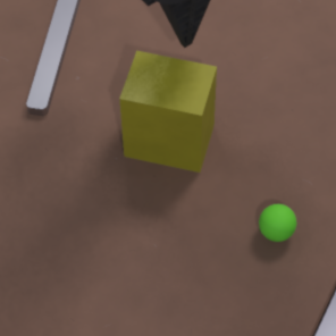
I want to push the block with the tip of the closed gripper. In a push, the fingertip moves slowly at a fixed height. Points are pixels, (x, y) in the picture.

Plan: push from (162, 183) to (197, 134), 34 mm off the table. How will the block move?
It slides, and turns counterclockwise by about 40° (seen from above).
